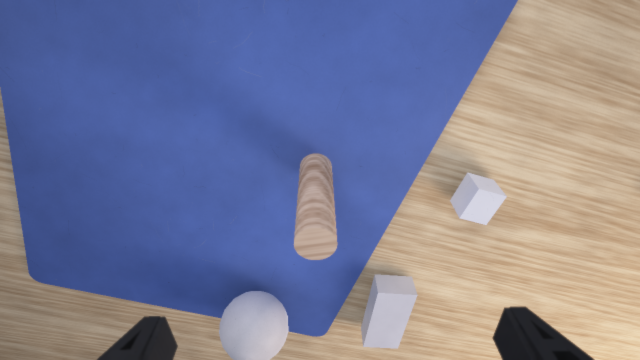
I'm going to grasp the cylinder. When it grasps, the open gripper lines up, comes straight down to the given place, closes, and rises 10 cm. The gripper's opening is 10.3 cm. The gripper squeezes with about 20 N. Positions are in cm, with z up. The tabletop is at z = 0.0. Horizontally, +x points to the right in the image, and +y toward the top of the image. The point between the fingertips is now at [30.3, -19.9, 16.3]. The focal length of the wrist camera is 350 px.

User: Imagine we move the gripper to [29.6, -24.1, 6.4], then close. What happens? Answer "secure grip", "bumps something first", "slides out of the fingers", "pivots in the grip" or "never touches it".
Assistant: secure grip

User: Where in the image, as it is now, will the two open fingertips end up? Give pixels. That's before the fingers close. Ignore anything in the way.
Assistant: [233, 228] and [398, 223]

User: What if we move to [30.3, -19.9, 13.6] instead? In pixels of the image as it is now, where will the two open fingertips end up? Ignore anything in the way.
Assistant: [196, 267] and [466, 259]

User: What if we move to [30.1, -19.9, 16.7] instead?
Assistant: [162, 341] and [496, 333]

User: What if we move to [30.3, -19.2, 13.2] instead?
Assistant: [196, 247] and [466, 240]
